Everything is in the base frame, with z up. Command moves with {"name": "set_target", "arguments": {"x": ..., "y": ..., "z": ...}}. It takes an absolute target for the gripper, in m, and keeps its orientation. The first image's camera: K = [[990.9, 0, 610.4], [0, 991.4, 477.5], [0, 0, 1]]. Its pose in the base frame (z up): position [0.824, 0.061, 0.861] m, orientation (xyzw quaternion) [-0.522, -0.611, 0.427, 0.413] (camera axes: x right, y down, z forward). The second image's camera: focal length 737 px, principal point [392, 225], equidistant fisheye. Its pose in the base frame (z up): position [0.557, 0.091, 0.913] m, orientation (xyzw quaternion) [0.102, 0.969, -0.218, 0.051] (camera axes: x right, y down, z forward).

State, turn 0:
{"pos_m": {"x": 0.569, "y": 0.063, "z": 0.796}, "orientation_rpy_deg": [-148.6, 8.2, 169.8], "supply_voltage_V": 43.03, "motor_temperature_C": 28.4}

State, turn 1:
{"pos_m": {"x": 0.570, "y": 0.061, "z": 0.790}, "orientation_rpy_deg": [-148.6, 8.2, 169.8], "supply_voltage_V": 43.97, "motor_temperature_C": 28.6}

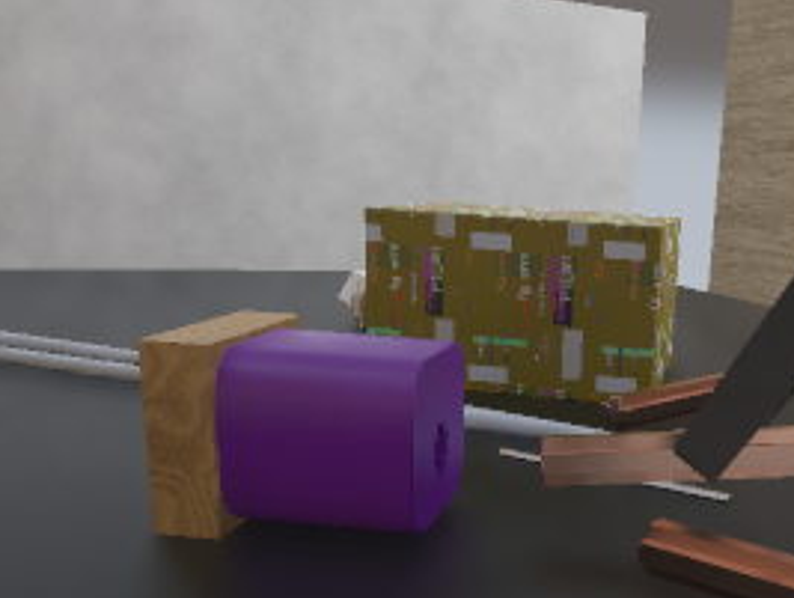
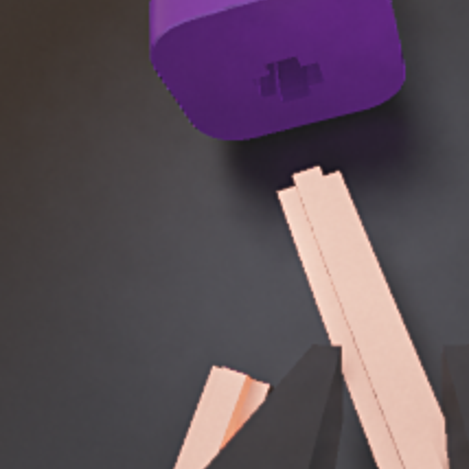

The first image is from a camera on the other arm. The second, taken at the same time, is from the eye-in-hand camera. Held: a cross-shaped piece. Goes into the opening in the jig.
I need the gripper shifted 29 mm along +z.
{"name": "set_target", "arguments": {"x": 0.570, "y": 0.061, "z": 0.819}}

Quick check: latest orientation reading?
[-148.6, 8.2, 169.8]

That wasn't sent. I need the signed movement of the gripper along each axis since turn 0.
{"x": 0.001, "y": -0.002, "z": -0.006}
